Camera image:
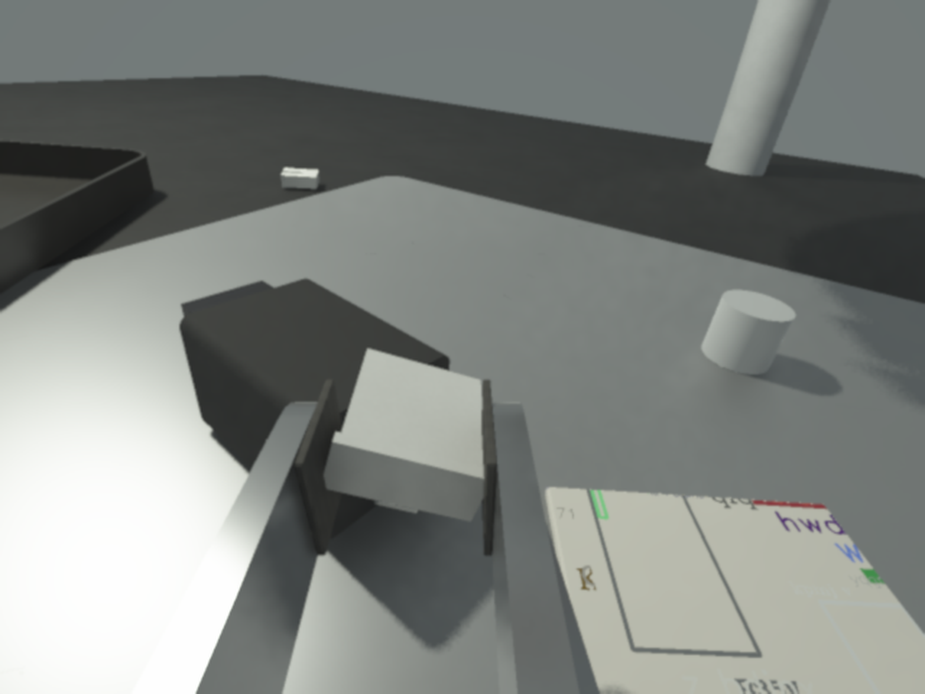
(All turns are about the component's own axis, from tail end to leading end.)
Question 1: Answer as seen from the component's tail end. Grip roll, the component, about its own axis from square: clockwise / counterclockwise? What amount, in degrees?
clockwise, 19 deg
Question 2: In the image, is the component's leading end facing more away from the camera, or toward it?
away
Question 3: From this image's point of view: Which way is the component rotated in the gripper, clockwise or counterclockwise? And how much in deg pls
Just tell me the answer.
clockwise, 19 deg
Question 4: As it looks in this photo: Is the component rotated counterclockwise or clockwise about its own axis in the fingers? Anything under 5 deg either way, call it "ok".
clockwise
